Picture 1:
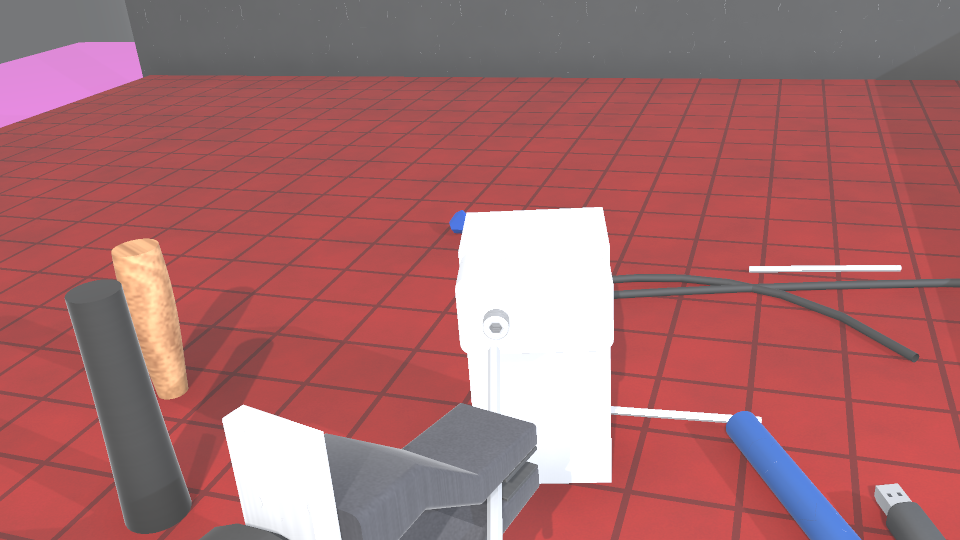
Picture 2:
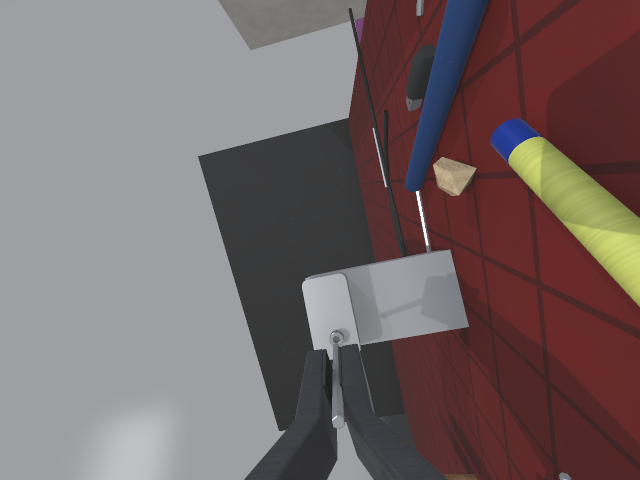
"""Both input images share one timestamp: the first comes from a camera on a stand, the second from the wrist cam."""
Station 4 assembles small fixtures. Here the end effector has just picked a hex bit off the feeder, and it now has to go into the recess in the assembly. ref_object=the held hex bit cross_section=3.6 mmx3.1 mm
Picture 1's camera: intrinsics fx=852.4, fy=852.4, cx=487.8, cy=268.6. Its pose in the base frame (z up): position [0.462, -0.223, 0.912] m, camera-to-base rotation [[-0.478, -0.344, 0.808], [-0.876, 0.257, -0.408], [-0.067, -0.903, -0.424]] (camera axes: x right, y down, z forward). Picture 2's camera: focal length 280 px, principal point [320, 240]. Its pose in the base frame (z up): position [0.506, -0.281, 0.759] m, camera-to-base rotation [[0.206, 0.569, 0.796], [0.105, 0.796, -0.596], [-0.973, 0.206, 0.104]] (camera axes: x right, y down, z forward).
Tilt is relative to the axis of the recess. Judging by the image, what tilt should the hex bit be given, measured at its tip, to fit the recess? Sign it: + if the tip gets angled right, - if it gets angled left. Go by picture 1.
3.2°

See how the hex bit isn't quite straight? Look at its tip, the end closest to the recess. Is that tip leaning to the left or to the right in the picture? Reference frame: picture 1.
Left

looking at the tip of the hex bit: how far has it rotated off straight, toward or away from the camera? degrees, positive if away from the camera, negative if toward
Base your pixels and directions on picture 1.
-4.2°

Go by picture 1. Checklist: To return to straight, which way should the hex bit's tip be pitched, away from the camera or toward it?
The tip should be pitched 4.2° away from the camera.

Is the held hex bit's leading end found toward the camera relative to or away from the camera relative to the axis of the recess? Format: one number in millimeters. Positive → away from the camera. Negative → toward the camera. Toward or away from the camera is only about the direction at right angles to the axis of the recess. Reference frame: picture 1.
0.6
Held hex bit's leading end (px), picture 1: [494, 349]
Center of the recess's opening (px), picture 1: [495, 328]
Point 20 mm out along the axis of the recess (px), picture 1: [492, 361]
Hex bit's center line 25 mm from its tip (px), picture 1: [494, 400]
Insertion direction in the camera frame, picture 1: [0.05, -0.43, 0.90]
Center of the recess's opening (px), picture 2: [336, 339]
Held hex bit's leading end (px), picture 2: [336, 345]
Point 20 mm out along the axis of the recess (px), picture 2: [334, 350]
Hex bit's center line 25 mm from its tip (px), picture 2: [336, 359]
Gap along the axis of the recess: 12.0 mm
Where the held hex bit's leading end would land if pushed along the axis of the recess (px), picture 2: [337, 339]
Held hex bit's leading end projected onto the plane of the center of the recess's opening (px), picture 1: [495, 330]

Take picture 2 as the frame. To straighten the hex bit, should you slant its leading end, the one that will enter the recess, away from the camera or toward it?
toward

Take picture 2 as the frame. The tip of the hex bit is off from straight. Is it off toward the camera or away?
away
